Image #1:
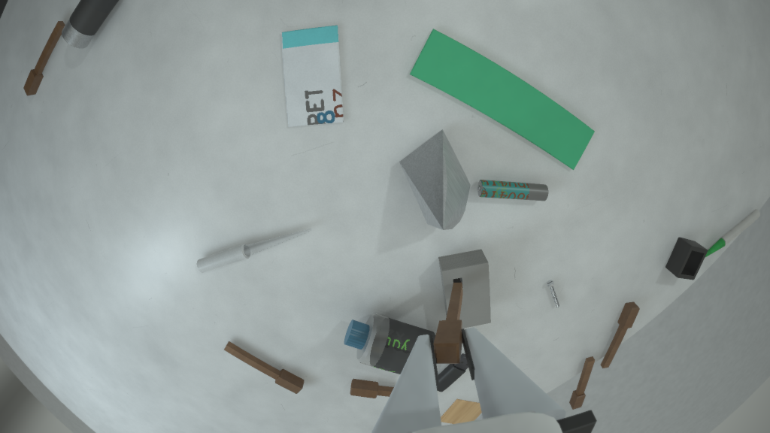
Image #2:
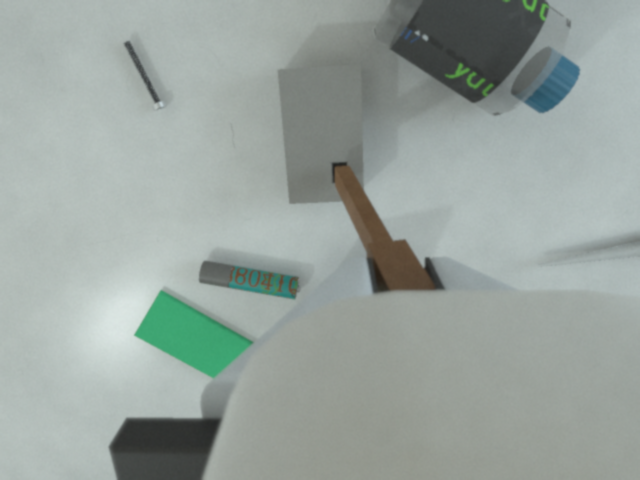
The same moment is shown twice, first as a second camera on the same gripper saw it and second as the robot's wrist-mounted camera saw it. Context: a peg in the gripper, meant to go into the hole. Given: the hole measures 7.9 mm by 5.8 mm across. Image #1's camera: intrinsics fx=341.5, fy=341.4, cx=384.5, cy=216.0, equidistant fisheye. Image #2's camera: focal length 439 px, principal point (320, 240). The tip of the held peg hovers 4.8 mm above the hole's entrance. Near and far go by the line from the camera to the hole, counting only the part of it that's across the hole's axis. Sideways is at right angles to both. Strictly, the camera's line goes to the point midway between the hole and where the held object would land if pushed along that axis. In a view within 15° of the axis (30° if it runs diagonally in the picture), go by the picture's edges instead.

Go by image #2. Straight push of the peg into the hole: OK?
No. Swing the peg's back end 13° left and 12° up in the image, pivoting on its tip. Move the peg 1 mm left. Then slide it straight in.

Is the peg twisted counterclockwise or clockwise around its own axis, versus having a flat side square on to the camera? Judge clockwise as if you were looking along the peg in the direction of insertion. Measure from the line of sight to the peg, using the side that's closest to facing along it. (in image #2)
clockwise
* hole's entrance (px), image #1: (458, 283)
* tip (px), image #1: (458, 288)
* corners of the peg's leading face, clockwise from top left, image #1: (453, 282), (462, 282), (462, 293), (454, 294)
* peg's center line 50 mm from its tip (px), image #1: (451, 327)
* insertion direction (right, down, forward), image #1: [0.01, -0.37, 0.93]
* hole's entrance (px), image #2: (339, 172)
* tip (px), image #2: (342, 175)
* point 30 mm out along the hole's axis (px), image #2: (339, 193)
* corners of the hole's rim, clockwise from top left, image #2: (331, 162), (347, 162), (347, 182), (332, 183)
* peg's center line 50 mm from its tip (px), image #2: (382, 253)
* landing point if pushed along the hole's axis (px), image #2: (342, 172)
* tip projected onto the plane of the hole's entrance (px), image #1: (456, 284)

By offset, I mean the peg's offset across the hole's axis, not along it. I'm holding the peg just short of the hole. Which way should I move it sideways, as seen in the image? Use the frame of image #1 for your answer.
Right.

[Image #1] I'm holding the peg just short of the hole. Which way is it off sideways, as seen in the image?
Left.
